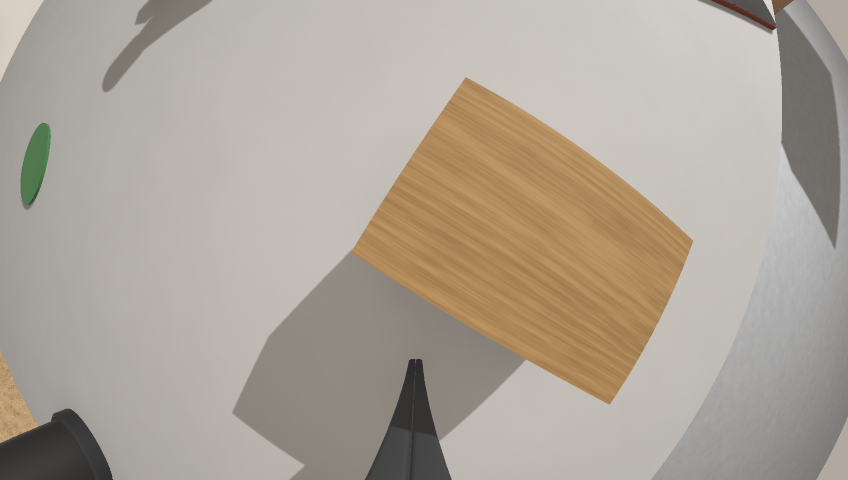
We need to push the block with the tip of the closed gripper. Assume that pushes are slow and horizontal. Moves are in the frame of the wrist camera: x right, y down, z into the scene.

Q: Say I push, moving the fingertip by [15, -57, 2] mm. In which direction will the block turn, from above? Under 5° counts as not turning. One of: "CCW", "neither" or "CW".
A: CW

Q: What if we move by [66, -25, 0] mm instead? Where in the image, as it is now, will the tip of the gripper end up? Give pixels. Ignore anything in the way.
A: [558, 306]

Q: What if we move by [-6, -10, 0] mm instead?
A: [401, 342]

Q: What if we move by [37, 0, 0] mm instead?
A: [496, 361]
